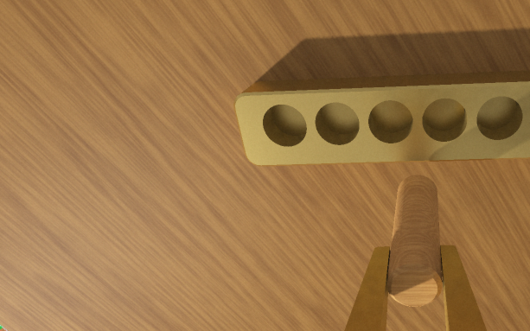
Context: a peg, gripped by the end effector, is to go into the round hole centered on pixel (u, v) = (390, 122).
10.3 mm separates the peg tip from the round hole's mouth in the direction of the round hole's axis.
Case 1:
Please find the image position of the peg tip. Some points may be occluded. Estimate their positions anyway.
(417, 191)

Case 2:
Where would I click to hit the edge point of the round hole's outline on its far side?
(389, 143)

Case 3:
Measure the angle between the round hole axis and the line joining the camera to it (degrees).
19°

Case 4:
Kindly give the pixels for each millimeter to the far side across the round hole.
1.8

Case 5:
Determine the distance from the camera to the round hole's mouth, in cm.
23.7 cm

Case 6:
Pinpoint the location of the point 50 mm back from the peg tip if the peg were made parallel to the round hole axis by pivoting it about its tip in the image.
(417, 242)

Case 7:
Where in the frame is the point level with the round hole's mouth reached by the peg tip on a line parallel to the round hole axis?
(417, 182)

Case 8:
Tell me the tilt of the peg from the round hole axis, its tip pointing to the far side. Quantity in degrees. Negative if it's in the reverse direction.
0

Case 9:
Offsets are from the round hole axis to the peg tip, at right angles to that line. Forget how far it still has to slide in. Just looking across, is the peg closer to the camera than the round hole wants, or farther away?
farther away

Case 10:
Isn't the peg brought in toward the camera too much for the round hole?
No
